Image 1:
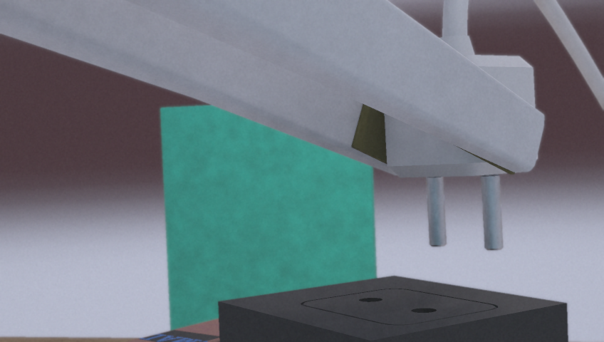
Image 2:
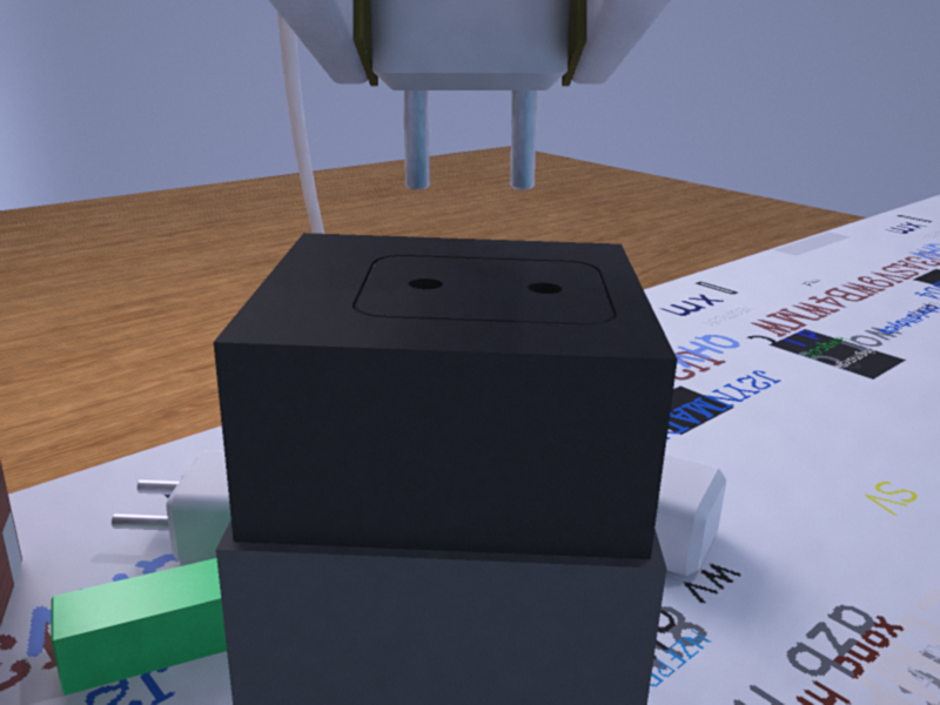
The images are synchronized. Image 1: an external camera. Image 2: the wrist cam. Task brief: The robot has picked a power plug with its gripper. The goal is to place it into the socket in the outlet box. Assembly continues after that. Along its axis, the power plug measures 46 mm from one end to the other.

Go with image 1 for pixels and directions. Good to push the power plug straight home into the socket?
No. Move the power plug 16.5 mm left and 19.1 mm towards the camera. Then slide it straight in.
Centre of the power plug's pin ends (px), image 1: (465, 247)
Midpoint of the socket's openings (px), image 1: (396, 304)
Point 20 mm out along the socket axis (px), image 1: (393, 217)
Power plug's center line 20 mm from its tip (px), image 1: (460, 166)
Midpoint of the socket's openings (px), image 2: (485, 286)
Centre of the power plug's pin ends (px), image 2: (470, 187)
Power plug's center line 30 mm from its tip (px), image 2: (470, 9)
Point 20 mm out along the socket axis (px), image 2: (489, 159)
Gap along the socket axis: 10.3 mm
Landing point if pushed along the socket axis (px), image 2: (468, 242)
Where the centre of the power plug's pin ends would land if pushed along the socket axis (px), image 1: (466, 289)

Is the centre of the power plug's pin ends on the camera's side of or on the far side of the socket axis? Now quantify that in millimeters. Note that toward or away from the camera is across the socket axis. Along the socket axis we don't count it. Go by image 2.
Far side, 25.1 mm

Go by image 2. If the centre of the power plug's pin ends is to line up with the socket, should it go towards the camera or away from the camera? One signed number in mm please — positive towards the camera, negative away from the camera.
25.1
